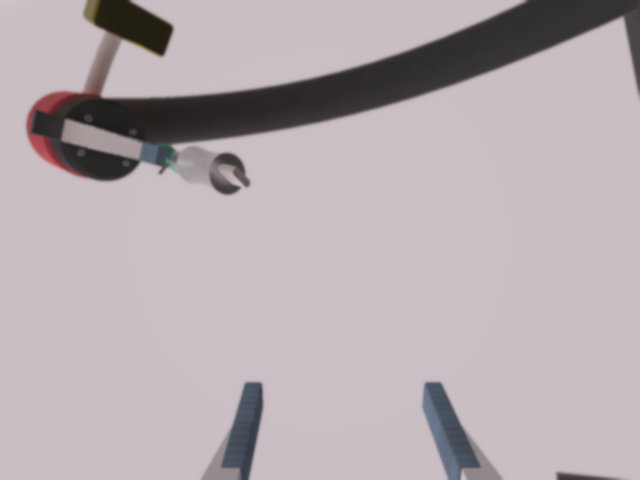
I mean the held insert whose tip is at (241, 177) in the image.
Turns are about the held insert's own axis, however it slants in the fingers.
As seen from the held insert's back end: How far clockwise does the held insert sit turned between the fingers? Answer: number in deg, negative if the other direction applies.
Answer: -27
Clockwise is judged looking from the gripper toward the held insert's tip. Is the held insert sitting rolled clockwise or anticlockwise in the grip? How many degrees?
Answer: Anticlockwise, 27°
